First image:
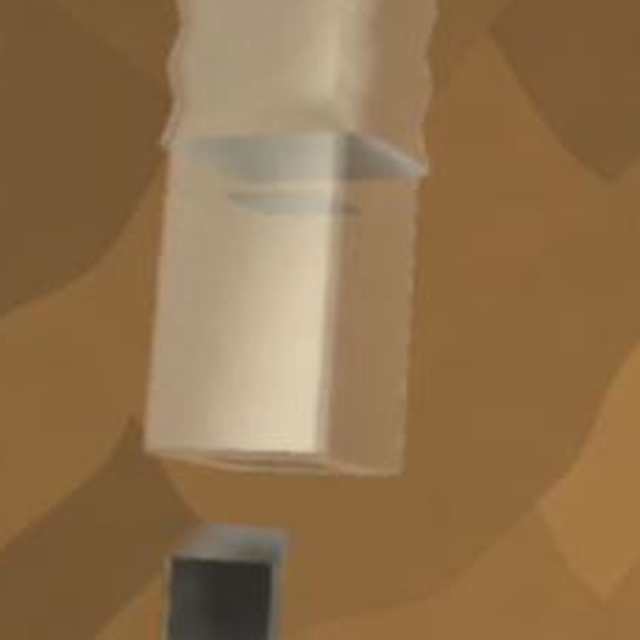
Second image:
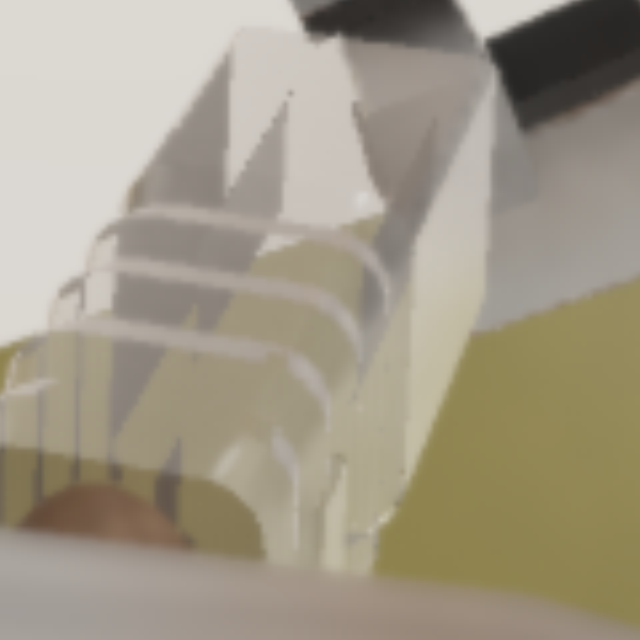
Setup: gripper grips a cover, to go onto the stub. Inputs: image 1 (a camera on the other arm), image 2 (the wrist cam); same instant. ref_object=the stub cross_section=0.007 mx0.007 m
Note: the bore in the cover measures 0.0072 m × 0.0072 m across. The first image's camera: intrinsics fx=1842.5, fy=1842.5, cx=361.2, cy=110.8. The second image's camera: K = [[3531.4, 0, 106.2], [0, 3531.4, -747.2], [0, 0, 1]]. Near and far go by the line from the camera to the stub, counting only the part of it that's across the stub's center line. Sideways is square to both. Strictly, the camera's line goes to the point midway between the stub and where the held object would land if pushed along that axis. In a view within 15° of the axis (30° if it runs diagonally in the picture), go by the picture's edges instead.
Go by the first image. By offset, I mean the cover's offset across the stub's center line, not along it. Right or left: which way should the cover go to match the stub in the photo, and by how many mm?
Left, 2.7 mm

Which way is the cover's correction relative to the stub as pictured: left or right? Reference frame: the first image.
Left

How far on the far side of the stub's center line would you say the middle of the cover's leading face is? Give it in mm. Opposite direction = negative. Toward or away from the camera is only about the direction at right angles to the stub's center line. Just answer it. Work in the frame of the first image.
+4.3

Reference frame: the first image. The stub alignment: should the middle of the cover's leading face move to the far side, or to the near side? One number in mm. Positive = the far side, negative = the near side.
-4.3

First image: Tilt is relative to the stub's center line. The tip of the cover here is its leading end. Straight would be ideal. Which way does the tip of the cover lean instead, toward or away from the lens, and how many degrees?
Toward the lens, 19°

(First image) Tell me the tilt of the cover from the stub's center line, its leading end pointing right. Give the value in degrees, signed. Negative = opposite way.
-1

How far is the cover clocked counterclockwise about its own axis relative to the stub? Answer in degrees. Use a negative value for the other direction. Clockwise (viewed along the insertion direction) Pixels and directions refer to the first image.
-23

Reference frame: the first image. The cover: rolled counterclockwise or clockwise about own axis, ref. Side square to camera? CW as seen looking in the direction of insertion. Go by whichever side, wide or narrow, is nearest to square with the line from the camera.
clockwise

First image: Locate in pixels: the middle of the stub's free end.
(226, 542)

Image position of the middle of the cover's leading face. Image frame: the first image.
(274, 464)

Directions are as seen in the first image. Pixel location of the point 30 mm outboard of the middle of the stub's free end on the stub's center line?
(255, 49)

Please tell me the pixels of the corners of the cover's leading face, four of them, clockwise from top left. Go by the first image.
(135, 452), (325, 457), (405, 475), (230, 469)

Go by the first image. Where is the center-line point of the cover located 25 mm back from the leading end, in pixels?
(301, 82)

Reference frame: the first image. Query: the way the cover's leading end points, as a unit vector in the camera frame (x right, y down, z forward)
[-0.06, 0.97, -0.25]

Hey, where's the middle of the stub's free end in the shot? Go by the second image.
(453, 156)

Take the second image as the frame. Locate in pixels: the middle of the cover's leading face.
(358, 165)

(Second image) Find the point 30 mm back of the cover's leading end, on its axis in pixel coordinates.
(200, 463)

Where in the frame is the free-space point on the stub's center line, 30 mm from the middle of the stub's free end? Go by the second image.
(543, 372)

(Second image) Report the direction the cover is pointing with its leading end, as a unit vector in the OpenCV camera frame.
[0.28, -0.15, 0.95]

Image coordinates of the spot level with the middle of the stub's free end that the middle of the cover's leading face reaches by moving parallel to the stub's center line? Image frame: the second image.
(351, 142)

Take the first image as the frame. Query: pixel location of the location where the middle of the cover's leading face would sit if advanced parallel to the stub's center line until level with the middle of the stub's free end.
(270, 523)

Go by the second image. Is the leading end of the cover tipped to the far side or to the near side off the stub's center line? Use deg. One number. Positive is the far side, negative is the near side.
0

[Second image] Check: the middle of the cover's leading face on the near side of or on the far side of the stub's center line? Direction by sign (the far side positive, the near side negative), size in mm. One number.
-2.4

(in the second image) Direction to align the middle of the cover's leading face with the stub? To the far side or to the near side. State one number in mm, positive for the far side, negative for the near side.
+2.4

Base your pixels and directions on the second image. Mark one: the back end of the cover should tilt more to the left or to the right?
right

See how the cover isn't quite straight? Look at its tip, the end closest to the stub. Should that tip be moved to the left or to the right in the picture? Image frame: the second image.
Left
